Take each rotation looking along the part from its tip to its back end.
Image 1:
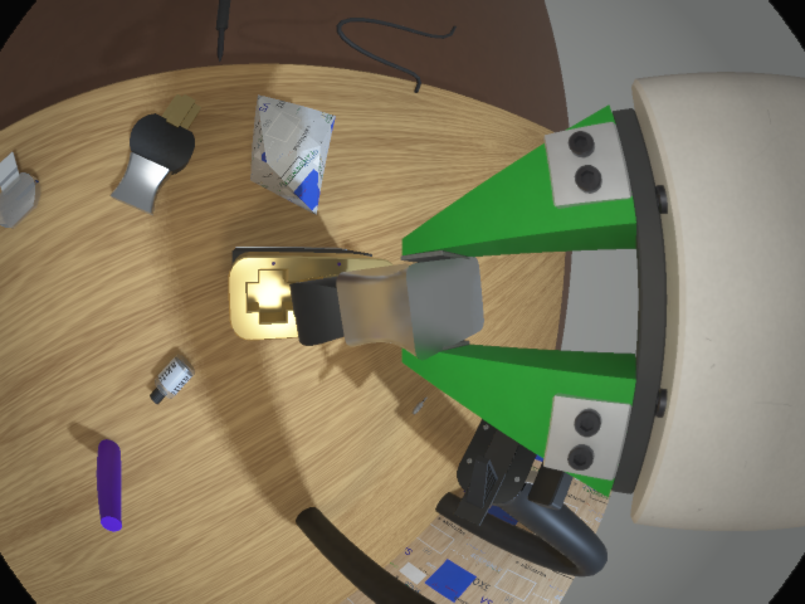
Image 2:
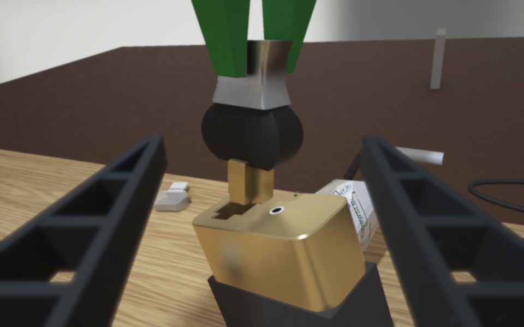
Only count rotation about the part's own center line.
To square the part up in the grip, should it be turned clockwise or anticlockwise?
anticlockwise

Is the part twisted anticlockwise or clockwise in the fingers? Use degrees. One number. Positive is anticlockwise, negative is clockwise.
-10

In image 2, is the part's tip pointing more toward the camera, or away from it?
away
